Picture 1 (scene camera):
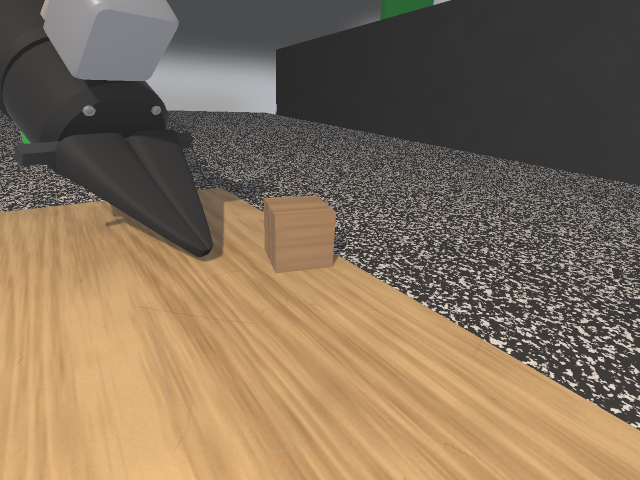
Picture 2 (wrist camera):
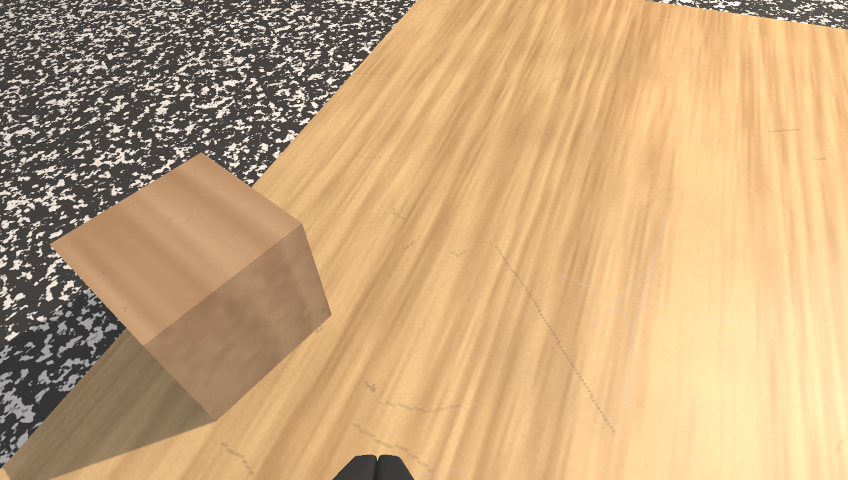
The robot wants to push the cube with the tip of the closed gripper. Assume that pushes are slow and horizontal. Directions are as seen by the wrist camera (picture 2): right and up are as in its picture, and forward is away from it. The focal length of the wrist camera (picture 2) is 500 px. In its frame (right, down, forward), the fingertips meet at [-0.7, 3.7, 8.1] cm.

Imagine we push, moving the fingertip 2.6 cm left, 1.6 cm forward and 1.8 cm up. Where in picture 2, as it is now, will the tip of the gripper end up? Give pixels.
[253, 337]

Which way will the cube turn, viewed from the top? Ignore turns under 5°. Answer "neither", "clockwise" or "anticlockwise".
neither

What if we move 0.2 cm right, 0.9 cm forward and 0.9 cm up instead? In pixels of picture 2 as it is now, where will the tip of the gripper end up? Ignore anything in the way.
[395, 398]
